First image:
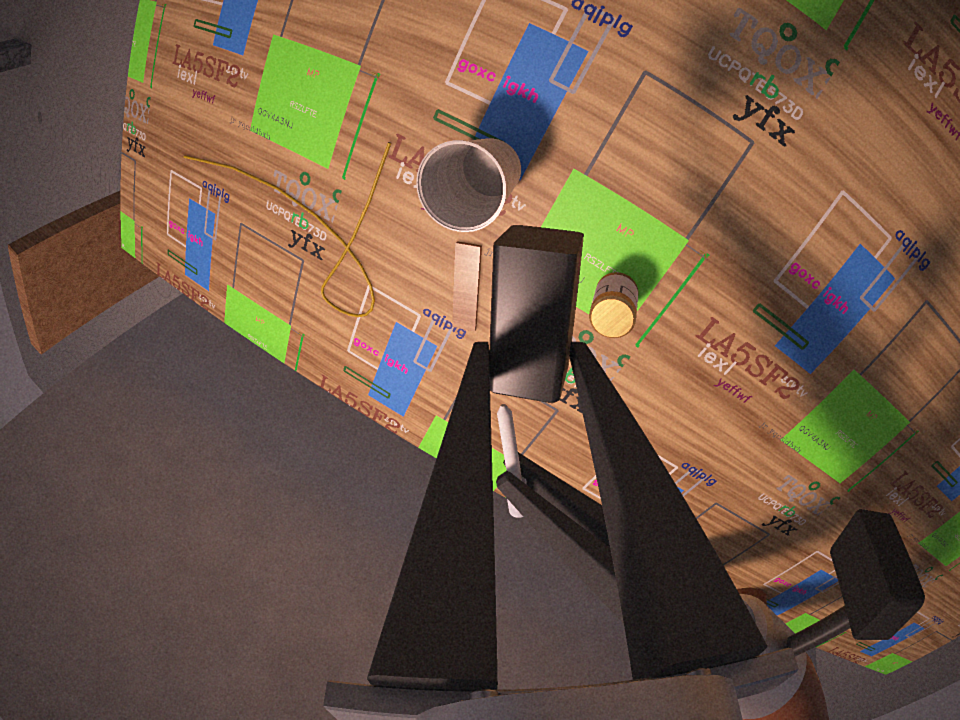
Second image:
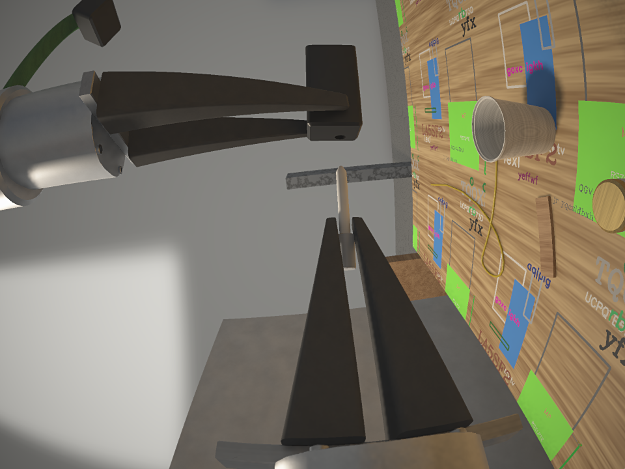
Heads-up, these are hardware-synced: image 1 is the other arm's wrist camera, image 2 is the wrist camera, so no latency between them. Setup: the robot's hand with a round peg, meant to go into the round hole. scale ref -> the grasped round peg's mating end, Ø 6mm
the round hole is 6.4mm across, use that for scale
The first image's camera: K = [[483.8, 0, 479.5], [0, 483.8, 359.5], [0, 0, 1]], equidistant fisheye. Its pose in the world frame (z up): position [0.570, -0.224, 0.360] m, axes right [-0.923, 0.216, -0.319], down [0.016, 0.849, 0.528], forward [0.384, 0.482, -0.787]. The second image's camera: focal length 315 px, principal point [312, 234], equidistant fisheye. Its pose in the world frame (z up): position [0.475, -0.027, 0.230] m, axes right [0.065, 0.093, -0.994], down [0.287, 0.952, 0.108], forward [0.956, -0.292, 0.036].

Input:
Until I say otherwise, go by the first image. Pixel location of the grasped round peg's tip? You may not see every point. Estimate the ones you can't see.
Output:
[503, 405]

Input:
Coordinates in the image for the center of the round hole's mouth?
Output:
[516, 371]

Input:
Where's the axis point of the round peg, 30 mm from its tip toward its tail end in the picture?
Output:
[512, 463]

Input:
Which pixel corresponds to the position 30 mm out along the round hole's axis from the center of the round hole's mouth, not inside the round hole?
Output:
[511, 434]

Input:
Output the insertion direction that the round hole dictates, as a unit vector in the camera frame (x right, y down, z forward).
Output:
[0.03, -0.87, -0.49]

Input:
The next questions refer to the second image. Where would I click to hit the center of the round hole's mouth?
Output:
[340, 137]

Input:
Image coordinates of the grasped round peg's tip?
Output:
[340, 166]

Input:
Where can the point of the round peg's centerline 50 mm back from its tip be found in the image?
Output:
[346, 252]

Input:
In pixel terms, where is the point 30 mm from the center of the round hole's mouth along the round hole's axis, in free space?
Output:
[342, 187]

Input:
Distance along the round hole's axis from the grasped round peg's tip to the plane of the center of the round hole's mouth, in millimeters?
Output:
17 mm

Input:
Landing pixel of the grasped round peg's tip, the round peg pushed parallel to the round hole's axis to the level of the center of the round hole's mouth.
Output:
[339, 139]

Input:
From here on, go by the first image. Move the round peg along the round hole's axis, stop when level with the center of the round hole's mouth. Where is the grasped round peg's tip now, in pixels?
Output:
[505, 369]

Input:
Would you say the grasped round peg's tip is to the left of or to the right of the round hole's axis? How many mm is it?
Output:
Left, 4 mm

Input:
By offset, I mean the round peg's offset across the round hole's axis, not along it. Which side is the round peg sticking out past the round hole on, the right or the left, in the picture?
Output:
left

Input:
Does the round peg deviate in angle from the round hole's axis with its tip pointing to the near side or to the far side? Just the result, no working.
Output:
Far side

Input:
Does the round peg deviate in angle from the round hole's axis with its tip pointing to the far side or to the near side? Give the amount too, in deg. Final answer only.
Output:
Far side, 2°

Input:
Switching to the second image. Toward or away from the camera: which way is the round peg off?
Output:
Away from the camera

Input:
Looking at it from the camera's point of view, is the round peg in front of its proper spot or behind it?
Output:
behind
